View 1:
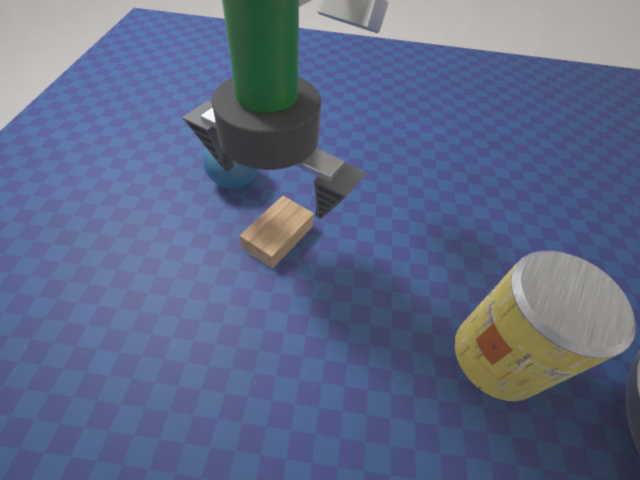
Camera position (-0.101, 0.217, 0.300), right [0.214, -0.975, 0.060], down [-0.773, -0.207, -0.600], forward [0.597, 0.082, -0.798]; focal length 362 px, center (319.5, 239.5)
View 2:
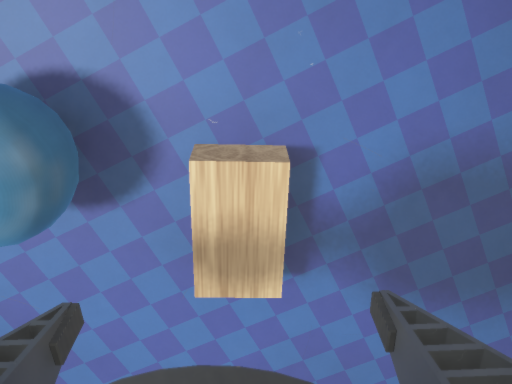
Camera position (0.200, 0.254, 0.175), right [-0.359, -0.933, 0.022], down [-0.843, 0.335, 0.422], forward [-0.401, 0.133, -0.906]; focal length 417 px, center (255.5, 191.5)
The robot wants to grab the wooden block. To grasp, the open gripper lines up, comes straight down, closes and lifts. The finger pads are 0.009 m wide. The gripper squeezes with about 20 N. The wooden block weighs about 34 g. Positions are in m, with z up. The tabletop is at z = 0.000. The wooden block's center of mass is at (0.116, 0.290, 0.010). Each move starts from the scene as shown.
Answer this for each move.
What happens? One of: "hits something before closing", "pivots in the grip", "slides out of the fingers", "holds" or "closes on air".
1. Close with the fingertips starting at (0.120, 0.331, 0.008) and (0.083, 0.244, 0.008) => holds
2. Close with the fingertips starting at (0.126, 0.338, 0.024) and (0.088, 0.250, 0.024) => closes on air
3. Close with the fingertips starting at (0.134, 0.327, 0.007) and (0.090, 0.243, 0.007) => holds
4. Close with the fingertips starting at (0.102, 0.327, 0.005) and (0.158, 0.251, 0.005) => slides out of the fingers
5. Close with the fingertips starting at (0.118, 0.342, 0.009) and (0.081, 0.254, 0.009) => holds
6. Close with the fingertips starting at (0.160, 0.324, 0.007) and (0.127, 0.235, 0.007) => hits something before closing
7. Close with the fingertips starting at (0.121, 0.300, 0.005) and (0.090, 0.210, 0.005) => hits something before closing
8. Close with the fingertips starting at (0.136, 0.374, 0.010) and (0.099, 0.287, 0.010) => hits something before closing
